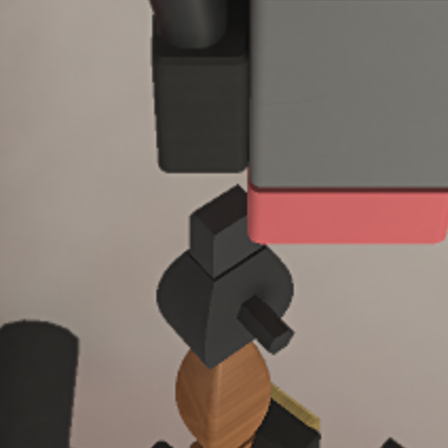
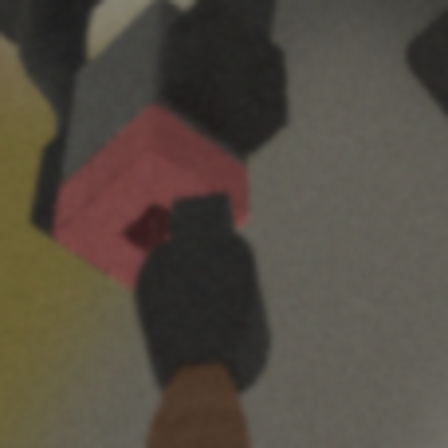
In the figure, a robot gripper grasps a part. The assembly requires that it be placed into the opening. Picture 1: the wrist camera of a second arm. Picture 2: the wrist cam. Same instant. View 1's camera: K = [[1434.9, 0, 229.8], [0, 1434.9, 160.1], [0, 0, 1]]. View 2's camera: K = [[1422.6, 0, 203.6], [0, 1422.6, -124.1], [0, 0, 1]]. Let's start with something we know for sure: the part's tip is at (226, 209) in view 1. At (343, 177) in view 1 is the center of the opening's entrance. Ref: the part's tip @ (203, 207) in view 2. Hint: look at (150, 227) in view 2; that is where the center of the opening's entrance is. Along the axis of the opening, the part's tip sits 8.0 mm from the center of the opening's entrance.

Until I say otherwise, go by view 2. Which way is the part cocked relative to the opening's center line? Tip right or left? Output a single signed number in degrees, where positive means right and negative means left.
0
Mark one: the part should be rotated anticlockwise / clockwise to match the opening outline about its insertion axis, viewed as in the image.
anticlockwise
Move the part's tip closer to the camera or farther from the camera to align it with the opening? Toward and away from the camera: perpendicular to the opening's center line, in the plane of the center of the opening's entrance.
Farther
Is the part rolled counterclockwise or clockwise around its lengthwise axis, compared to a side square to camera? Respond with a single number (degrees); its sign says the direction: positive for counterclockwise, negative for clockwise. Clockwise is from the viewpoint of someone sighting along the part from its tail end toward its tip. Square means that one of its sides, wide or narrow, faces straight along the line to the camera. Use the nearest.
10
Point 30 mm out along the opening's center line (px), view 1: (328, 325)
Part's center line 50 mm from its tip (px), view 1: (222, 420)
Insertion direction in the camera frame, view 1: [0.00, -0.62, -0.79]
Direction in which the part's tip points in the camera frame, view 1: [0.01, -0.62, -0.79]
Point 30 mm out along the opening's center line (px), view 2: (138, 410)
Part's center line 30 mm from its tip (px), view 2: (202, 399)
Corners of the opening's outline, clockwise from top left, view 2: (117, 235), (155, 201), (184, 220), (146, 254)
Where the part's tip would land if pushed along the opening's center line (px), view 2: (204, 165)
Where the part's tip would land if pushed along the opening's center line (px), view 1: (226, 165)
